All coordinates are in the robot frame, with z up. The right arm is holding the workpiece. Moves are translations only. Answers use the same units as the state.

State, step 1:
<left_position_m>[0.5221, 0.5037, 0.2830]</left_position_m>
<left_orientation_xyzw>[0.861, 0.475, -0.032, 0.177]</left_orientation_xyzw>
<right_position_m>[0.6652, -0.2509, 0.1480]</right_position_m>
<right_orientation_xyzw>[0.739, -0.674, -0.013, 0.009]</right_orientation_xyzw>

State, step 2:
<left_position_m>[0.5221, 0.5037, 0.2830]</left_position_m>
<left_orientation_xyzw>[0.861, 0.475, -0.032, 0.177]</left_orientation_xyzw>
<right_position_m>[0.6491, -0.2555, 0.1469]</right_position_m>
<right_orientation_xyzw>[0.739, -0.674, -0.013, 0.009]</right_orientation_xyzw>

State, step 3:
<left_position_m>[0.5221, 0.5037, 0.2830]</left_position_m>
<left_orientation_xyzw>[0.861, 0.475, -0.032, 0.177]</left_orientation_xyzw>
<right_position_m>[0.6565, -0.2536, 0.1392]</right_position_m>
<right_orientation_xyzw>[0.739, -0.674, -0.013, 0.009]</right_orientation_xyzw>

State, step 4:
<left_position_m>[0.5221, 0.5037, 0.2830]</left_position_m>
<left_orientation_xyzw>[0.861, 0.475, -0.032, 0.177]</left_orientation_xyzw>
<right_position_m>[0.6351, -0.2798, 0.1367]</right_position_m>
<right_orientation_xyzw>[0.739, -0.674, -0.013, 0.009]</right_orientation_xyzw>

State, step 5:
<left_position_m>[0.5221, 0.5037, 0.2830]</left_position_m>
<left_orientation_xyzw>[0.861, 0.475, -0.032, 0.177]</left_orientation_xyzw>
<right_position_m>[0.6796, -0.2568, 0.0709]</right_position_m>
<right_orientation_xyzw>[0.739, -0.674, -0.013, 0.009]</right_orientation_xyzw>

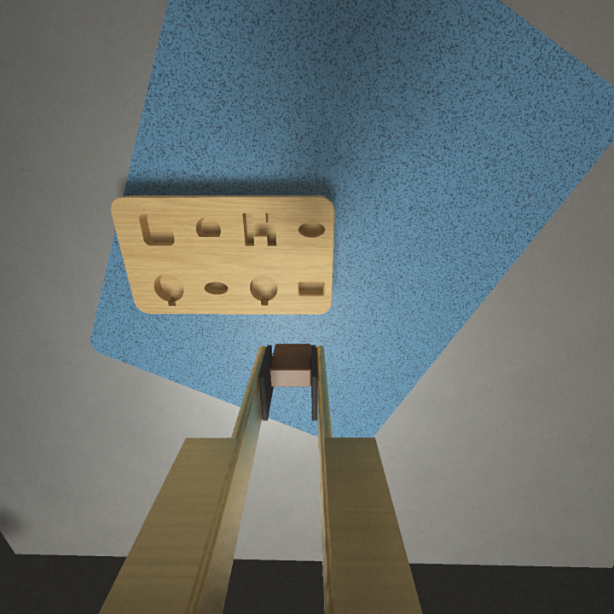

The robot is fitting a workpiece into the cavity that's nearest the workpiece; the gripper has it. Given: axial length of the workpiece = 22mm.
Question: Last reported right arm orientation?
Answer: [0.739, -0.674, -0.013, 0.009]
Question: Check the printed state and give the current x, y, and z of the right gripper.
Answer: [0.6796, -0.2568, 0.0709]
